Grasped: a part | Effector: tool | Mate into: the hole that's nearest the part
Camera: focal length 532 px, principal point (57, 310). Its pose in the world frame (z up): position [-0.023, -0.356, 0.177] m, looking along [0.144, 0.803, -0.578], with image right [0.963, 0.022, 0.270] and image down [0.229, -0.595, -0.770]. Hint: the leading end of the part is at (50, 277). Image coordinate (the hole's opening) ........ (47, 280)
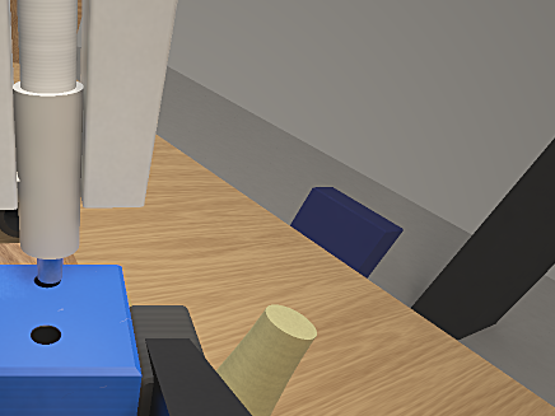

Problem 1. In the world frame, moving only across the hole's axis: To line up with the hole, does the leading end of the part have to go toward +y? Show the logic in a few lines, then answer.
Move to the right ≈ -0.5 mm, along [0.96, 0.04, 0.27]
Move further from the camera ≈ 1.1 mm, along [-0.04, 1.00, -0.01]
y: -0.5 × 0.04 + 1.1 × 1.0 = 1.1 mm
Final answer: Yes
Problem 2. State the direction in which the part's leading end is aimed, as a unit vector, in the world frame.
[0.27, 0.00, -0.96]
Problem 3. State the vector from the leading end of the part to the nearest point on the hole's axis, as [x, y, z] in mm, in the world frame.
[-0.5, 1.1, -0.1]
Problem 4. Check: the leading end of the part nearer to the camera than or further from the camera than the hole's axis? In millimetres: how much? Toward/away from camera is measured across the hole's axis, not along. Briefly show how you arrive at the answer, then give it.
Leading end at (50, 277), hole at (47, 280)
Gap along the axis ≈ 1.4 mm
Pushed straight in, it lands at (50, 283)
Its miss has a component of 3.7 px nearer to the camera
Scale that way ≈ 3.31 px/mm
Offset = 3.7 / 3.31 = 1.1 mm
Final answer: Nearer, 1.1 mm
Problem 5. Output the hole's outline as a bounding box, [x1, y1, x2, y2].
[34, 273, 60, 287]
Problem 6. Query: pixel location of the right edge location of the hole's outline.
(60, 280)
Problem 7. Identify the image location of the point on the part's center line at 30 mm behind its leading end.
(48, 84)
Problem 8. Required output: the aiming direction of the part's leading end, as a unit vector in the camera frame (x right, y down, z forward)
[0.00, 0.80, 0.60]
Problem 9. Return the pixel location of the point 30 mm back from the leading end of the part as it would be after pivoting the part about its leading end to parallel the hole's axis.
(48, 84)
